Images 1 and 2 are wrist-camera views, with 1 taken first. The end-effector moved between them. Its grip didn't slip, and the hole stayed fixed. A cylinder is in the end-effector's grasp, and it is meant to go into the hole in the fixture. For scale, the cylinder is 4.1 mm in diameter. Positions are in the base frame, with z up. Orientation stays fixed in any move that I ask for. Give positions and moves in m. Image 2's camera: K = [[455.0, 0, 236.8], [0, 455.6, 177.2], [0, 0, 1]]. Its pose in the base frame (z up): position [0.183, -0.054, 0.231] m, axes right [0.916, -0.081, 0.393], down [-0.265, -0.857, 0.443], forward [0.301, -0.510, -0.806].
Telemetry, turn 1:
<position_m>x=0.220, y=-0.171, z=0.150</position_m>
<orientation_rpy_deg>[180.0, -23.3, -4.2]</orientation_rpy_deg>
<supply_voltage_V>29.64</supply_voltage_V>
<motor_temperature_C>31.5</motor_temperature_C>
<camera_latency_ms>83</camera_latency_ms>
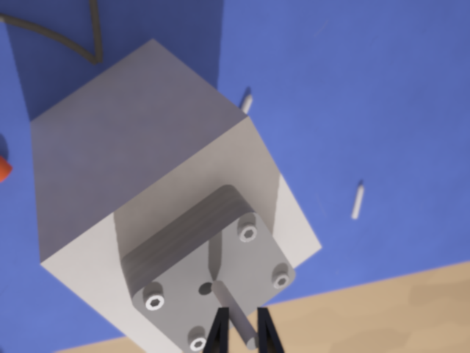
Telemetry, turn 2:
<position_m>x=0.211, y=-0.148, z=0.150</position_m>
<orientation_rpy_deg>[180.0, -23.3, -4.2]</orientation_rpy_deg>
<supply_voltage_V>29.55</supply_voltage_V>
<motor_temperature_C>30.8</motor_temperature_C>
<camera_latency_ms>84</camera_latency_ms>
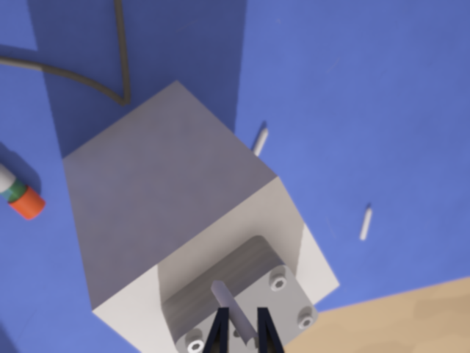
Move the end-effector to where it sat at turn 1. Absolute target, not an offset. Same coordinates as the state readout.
x=0.220, y=-0.171, z=0.150
